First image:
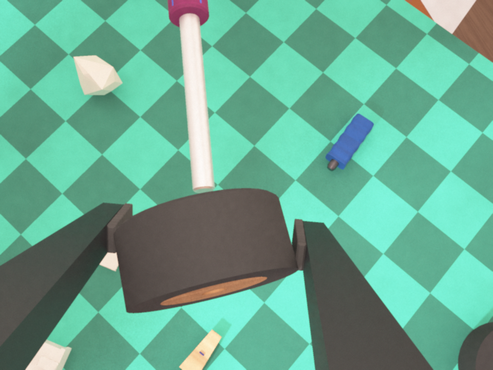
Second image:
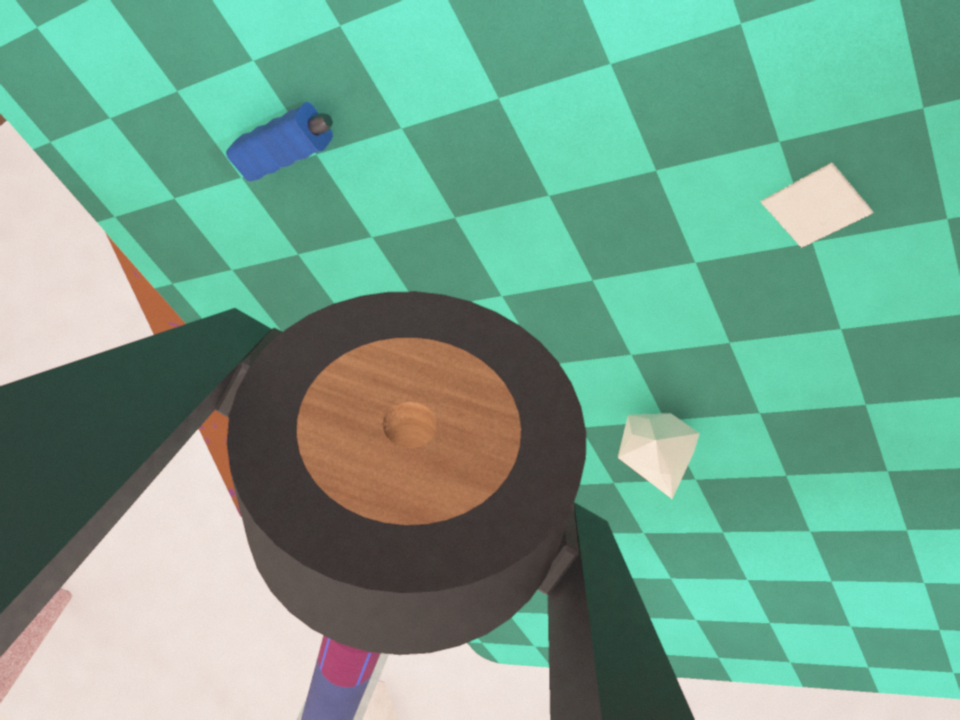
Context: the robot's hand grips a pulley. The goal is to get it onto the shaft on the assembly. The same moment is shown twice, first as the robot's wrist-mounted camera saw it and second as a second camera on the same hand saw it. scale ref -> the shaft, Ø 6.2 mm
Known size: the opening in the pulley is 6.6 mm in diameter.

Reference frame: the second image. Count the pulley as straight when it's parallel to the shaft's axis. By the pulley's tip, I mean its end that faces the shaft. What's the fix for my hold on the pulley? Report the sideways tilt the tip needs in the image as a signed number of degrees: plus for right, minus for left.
-8°

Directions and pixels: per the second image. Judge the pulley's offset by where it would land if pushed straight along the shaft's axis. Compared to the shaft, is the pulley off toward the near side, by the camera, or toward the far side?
Toward the near side, 8 mm.

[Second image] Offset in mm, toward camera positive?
8 mm
